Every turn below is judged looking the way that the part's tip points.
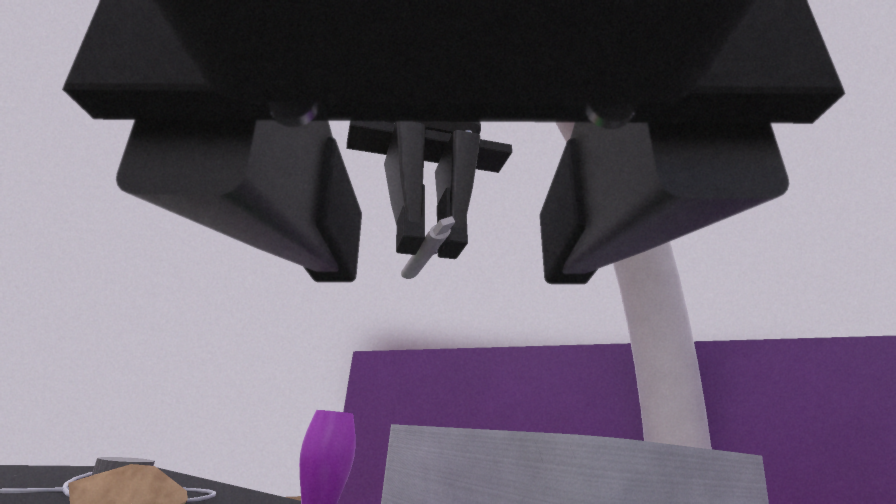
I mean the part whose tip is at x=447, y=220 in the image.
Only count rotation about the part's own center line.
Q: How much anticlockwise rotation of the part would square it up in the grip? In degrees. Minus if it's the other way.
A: 27.2
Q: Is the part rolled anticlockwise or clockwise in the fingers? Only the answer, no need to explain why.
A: Clockwise
